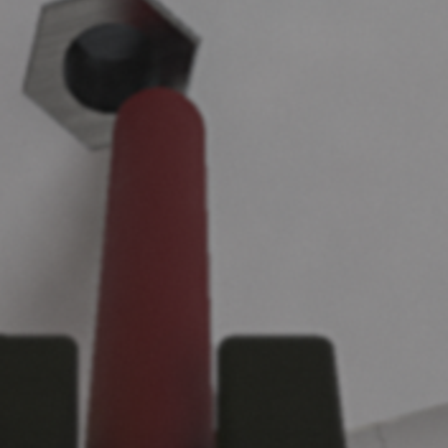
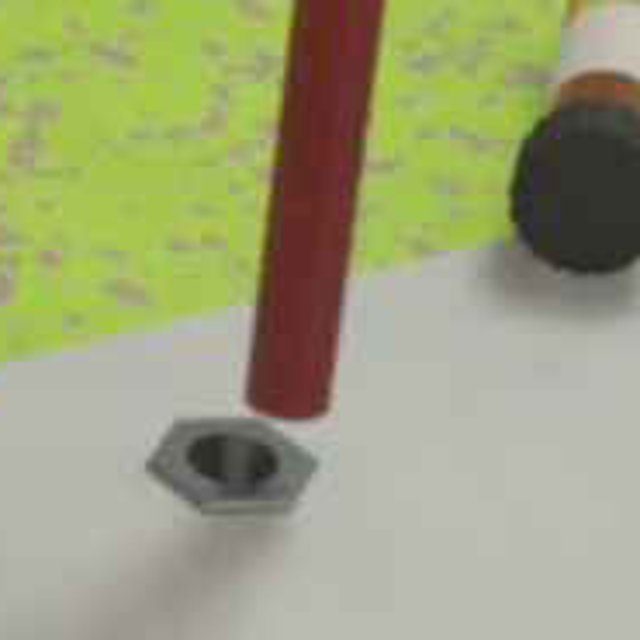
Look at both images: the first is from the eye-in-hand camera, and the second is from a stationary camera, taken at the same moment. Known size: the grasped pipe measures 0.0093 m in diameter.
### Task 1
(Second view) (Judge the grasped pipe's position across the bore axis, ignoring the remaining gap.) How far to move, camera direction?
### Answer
3 mm away from the camera.
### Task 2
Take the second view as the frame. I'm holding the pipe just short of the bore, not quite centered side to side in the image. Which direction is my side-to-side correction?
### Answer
Leftward.
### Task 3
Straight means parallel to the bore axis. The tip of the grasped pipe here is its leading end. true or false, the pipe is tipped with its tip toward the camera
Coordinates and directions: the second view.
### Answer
true
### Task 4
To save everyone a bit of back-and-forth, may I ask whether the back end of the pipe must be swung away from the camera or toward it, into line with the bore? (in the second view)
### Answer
Toward
